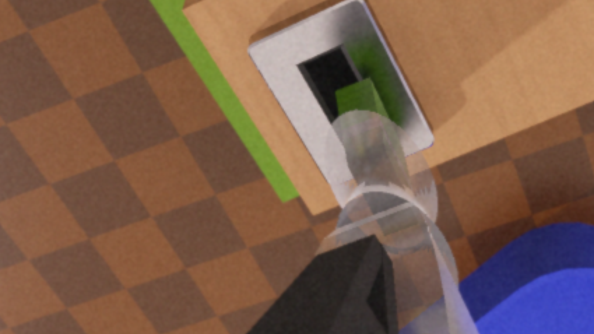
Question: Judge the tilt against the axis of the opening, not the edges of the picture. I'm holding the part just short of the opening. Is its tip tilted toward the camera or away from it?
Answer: Toward the camera.
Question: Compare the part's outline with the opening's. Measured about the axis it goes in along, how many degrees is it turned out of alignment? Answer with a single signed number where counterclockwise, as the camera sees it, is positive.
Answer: -4 degrees
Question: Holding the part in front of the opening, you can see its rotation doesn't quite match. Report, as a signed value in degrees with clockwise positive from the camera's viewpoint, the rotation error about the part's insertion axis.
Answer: +4 degrees
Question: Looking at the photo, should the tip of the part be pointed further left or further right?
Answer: It should be pointed further right.
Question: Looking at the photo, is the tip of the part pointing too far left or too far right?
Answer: It's pointing too far left.
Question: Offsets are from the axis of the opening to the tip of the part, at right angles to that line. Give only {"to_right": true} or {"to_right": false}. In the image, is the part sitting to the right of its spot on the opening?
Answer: {"to_right": true}
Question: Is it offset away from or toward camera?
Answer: Away
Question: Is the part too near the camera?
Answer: No
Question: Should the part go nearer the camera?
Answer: Yes
